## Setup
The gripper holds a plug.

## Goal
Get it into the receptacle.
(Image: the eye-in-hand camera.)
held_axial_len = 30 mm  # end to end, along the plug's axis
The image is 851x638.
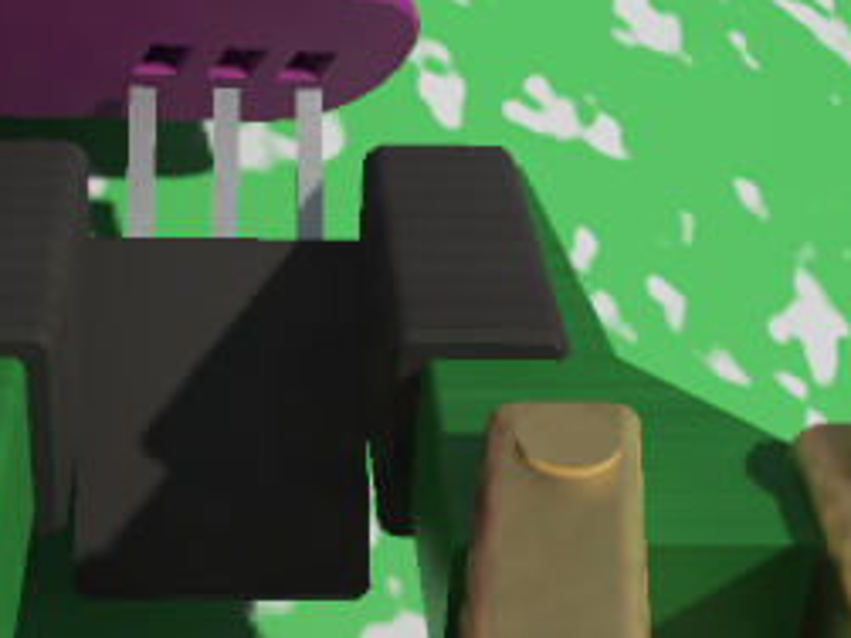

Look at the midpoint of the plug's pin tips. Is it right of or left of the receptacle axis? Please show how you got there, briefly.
Tip at (226, 92), receptacle at (237, 63)
Gap along the axis ≈ 1.8 mm
Pushed straight in, it lands at (218, 68)
Its miss has a component of 19.7 px left
Scale that way ≈ 16.19 px/mm
Offset = 19.7 / 16.19 = 1.2 mm
=> left
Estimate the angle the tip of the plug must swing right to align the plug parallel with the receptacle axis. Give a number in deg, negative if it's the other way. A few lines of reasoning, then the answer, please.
Tip at (226, 92)
30 mm back along its center line: (221, 593)
If it were straight, that would be at (368, 558)
The difference has a component of 154.5 px left
At about 18.19 px/mm, that's 154.5 / 18.19 = 8.5 mm
Its tail end leans asin(8.5 / 30) = 16° that way, so its tip points right
=> -16
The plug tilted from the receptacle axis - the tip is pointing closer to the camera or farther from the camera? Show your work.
If it were straight, the plug would be seen about 60° from end-on
It's seen about 69° from end-on
Its tail end leans 69 - 60 = 9° farther from the camera, so its tip points closer to the camera
=> closer
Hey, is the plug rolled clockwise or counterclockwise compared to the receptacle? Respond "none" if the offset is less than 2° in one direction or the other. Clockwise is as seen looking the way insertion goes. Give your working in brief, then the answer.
Across its tip, its midline runs from (130, 91) to (321, 93)
Matched to the receptacle, that would run from (139, 76) to (309, 108)
So it's rolled about 27° counterclockwise
=> counterclockwise
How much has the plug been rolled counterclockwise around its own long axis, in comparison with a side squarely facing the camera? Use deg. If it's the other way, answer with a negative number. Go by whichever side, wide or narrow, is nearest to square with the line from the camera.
0
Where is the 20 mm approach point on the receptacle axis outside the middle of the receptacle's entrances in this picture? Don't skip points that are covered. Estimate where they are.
(328, 354)
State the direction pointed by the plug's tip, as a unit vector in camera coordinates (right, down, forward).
[0.00, -0.96, 0.29]
